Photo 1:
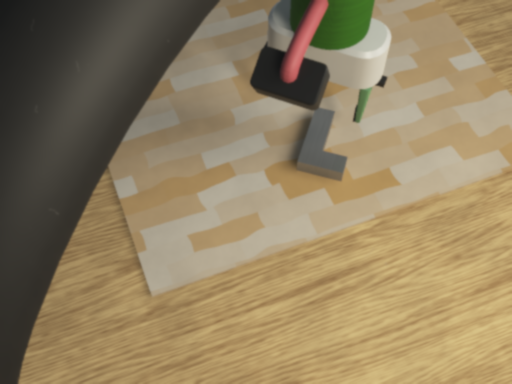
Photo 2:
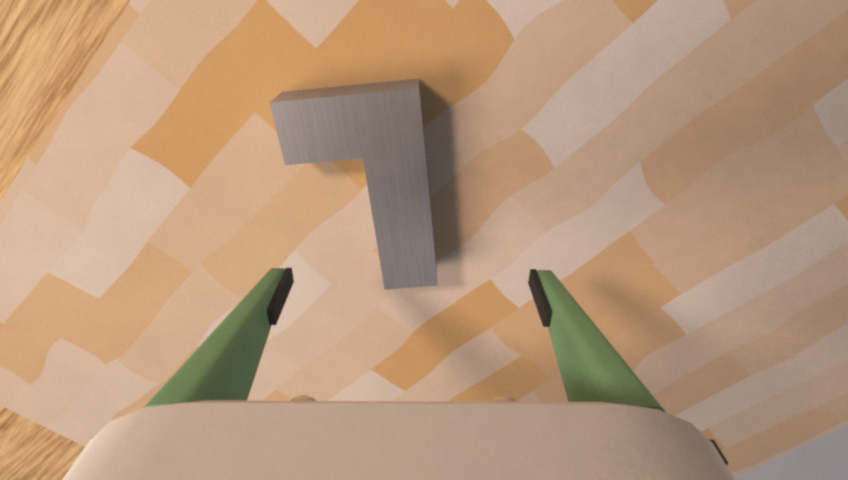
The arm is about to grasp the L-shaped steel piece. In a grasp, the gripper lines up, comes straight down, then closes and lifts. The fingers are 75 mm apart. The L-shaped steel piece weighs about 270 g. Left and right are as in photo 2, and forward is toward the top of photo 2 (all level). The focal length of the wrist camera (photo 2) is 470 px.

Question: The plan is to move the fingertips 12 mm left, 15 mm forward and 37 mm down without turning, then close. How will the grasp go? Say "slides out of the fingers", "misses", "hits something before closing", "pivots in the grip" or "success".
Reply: success
